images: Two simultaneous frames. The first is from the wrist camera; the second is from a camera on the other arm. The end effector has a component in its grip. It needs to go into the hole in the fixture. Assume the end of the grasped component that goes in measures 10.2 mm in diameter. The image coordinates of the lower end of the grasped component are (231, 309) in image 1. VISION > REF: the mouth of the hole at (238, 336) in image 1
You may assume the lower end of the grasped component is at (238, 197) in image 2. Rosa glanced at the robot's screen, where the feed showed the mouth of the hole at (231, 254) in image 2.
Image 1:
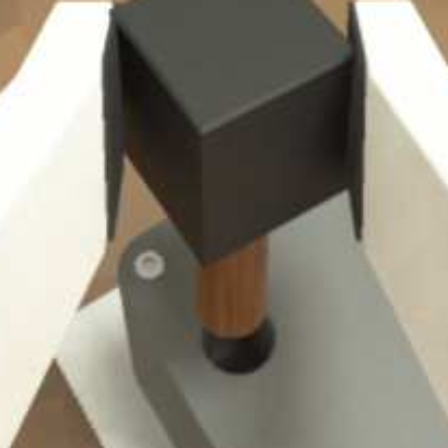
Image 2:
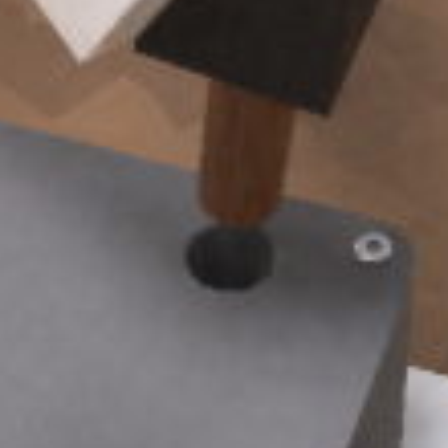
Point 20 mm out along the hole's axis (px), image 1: (238, 283)
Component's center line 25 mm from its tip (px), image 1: (231, 207)
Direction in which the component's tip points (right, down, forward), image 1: [0.00, 0.75, 0.66]
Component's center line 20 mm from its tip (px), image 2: (253, 93)
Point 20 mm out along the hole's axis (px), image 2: (229, 139)
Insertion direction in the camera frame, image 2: [-0.03, 0.78, 0.63]
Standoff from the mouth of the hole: 1.0 cm
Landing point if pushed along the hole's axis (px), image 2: (239, 252)
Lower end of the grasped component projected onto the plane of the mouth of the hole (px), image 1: (231, 334)

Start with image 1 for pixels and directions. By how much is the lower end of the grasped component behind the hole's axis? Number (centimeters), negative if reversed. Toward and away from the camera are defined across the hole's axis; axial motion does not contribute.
0.0

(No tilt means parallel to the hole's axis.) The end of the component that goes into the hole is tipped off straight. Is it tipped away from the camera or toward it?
toward

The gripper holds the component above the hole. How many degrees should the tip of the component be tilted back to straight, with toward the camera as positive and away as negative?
-9.3°

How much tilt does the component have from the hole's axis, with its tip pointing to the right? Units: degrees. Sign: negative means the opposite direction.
-0.4

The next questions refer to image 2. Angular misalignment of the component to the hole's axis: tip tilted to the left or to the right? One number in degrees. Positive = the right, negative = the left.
-5.3

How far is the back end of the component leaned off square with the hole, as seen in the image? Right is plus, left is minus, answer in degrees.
5.3°
